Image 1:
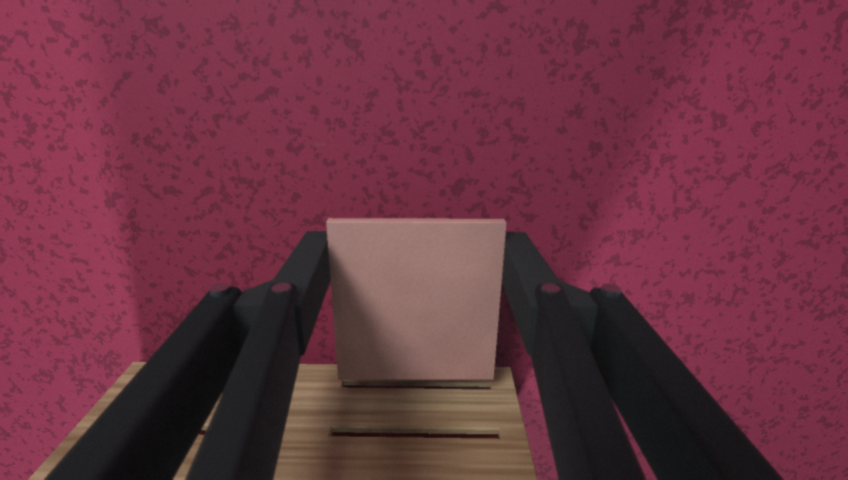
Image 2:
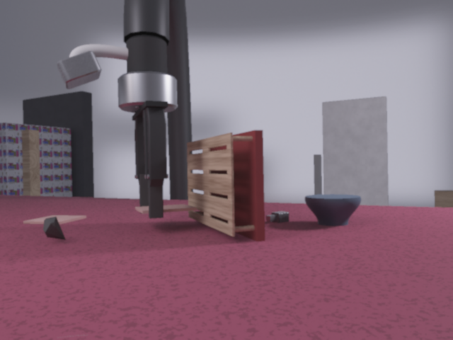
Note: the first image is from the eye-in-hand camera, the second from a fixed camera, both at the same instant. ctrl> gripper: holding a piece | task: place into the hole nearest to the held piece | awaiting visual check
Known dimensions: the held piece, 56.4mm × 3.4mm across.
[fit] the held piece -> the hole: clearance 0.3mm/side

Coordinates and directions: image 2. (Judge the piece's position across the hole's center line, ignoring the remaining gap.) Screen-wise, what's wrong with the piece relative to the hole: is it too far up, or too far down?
It's too far up on the screen.
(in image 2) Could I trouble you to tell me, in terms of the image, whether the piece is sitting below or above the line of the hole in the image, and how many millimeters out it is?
Above, 6 mm
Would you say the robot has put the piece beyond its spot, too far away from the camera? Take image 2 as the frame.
No
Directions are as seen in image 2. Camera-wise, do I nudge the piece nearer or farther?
farther
